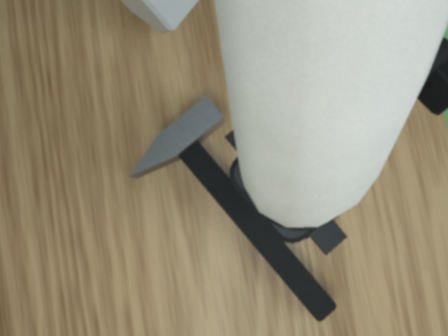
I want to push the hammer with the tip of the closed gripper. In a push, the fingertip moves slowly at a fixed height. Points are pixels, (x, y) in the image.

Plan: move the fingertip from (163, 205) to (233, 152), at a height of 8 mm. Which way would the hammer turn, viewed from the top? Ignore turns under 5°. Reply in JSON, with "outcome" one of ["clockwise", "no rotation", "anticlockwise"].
{"outcome": "anticlockwise"}
